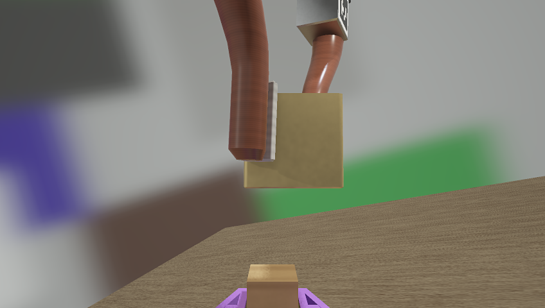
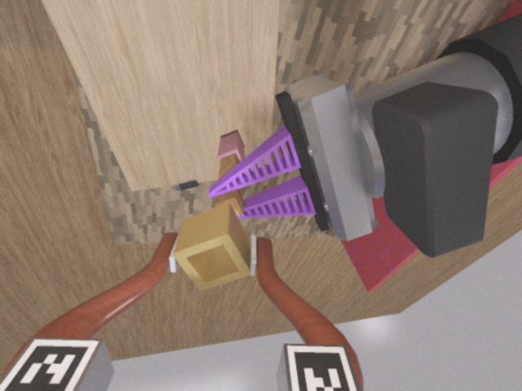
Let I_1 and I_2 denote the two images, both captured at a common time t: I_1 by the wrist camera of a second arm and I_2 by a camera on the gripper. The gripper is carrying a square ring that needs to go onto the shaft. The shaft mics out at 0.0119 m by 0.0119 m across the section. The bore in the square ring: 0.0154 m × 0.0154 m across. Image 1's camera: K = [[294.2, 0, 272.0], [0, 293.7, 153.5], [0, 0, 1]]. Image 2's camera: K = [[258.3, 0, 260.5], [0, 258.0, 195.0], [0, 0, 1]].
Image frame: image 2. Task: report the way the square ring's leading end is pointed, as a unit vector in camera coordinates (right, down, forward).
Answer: [-0.08, -0.50, 0.86]
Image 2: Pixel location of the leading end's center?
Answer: (217, 229)
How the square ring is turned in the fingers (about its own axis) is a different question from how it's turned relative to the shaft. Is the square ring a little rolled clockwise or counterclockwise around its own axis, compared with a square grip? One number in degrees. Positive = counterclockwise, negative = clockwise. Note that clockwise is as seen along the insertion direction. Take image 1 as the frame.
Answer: 26
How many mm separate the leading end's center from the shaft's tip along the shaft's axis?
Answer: 21.7 mm
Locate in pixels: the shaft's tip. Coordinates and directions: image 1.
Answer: (272, 272)
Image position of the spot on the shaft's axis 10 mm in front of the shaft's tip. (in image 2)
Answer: (228, 220)
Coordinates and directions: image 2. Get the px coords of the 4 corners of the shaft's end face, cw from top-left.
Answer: (214, 204), (234, 197), (243, 214), (223, 221)
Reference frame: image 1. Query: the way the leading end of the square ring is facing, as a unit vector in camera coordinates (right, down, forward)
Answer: [0.00, 1.00, -0.04]
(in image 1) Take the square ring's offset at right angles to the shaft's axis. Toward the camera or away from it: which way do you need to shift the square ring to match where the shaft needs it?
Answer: Toward
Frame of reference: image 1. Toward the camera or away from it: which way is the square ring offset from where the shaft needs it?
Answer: Away
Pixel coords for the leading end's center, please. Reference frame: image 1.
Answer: (290, 185)
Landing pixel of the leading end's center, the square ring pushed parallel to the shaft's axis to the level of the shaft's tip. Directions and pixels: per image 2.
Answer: (220, 204)
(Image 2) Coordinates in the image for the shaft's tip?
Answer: (229, 209)
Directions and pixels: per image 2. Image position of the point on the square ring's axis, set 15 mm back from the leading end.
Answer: (214, 252)
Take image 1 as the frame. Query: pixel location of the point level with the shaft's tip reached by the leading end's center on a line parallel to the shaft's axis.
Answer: (290, 268)
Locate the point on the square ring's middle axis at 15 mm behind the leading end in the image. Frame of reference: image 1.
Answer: (290, 128)
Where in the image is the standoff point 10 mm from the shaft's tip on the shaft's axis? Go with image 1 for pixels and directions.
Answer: (272, 232)
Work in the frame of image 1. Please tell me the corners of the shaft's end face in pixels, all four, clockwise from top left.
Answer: (250, 264), (294, 264), (298, 281), (246, 281)
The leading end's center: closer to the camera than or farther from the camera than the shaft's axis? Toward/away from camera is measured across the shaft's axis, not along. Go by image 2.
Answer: Closer
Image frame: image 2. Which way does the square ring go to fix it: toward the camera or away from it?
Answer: Away from the camera, 2.7 mm.
